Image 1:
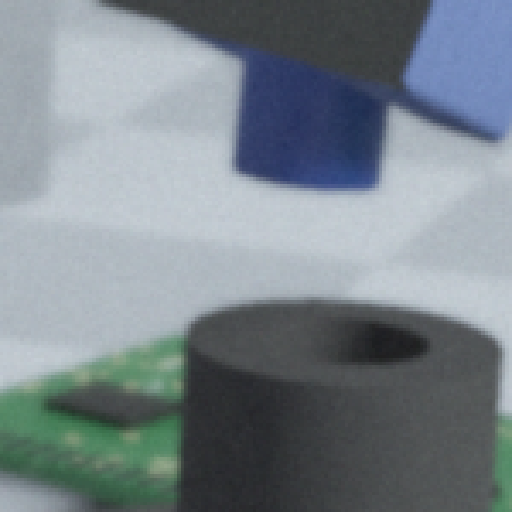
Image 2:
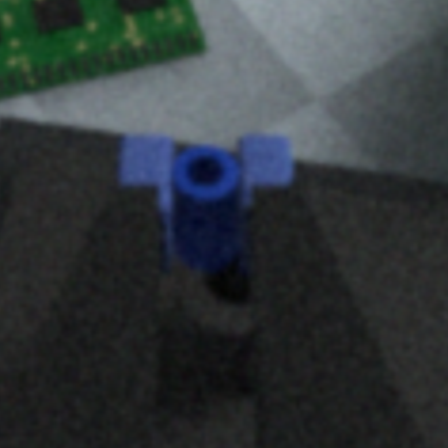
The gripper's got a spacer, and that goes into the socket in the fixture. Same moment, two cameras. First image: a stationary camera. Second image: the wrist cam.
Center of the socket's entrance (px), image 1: [344, 340]
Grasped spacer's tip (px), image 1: [305, 176]
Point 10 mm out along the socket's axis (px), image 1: [358, 140]
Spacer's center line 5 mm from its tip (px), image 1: [317, 75]
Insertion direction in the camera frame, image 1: [-0.06, 0.91, 0.42]
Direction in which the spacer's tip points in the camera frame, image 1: [-0.11, 0.92, 0.37]
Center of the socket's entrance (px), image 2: [237, 273]
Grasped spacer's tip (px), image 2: [205, 244]
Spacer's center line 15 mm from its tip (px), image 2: [204, 171]
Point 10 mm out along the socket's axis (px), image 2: [238, 234]
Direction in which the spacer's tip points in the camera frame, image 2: [0.00, 0.65, 0.76]
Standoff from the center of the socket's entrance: 7.4 mm
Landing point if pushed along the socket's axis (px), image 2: [205, 272]
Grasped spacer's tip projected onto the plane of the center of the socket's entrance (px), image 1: [296, 321]

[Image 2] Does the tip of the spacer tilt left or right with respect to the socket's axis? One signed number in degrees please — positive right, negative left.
0

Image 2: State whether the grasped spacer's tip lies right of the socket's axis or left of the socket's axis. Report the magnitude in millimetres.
Left, 3.9 mm

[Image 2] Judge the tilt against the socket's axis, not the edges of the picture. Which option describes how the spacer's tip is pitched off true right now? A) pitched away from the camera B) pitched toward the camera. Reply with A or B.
B
